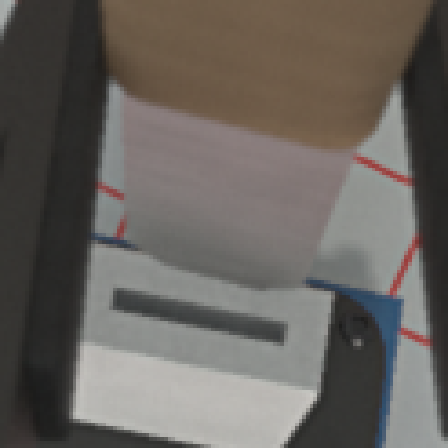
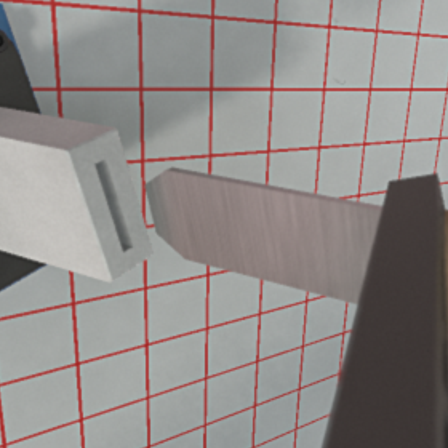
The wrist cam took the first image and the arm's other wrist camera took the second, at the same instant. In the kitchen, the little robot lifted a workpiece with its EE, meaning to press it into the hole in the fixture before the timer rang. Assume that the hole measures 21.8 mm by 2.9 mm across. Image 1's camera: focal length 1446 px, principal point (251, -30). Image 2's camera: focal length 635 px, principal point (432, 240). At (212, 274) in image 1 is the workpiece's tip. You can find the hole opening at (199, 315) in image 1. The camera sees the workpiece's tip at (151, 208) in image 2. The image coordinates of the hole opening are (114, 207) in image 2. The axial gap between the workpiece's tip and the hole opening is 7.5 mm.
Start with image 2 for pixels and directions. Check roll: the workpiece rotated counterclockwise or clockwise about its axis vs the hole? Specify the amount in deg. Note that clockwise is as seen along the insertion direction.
clockwise, 4 deg
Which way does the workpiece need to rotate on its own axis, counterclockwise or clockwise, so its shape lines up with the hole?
counterclockwise
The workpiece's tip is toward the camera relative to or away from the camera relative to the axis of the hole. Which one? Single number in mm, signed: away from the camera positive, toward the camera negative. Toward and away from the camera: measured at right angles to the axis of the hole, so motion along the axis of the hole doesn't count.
+2.8
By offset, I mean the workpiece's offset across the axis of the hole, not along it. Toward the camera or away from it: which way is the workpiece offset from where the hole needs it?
Away
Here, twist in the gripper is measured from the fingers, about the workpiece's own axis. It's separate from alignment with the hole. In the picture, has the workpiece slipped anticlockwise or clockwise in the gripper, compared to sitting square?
clockwise
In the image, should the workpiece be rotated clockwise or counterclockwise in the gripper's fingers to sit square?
counterclockwise
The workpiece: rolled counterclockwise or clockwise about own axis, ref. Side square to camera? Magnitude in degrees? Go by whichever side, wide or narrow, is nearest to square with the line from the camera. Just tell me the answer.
counterclockwise, 32 deg
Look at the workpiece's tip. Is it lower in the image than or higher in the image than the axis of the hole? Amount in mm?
higher, 1.6 mm
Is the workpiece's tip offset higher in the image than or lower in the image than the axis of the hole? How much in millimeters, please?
higher, 1.6 mm
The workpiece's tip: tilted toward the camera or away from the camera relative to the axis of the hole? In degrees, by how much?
away, 2 deg
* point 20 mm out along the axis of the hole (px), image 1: (212, 269)
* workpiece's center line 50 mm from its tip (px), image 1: (238, 127)
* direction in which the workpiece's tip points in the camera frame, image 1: [-0.07, 0.45, 0.89]
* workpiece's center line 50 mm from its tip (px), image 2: (344, 251)
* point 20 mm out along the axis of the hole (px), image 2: (185, 224)
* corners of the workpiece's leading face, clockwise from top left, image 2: (144, 184), (147, 183), (159, 231), (155, 233)
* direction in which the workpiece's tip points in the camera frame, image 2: [-0.90, -0.18, 0.40]
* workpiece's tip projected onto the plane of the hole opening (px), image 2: (126, 202)
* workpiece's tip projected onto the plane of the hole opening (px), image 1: (207, 291)
